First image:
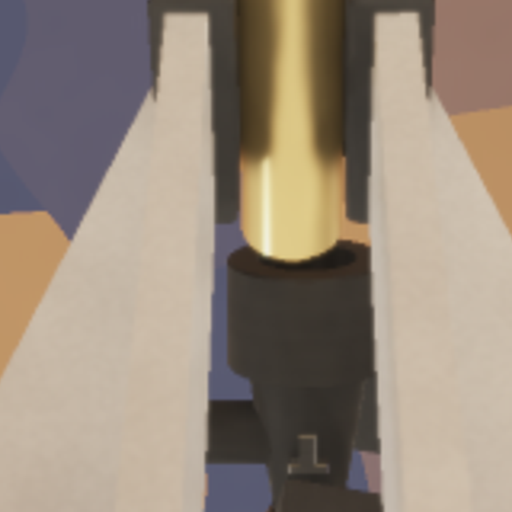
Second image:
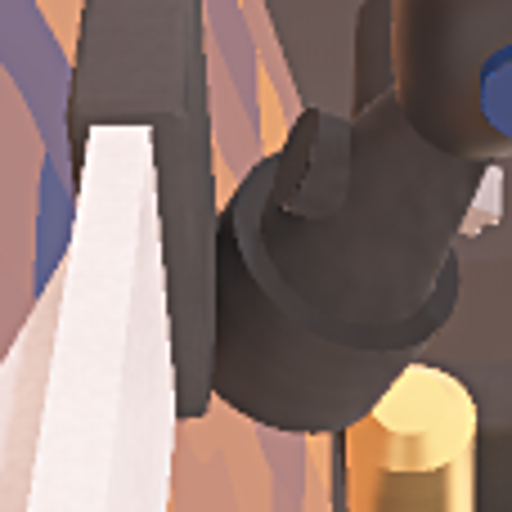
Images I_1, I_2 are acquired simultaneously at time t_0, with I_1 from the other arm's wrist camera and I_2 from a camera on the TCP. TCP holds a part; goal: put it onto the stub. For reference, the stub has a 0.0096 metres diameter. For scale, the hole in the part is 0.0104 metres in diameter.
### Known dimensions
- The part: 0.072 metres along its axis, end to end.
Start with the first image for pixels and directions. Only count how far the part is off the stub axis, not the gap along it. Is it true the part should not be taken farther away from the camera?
Yes
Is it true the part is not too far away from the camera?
No
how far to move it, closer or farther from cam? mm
closer, 8.8 mm
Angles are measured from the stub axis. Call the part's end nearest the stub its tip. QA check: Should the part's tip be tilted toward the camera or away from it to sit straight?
The tip should be tilted 27° toward the camera.
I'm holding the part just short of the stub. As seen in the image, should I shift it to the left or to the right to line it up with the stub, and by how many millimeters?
To the left, 1.5 mm
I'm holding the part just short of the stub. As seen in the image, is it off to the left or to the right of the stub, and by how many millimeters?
To the right, 1.5 mm
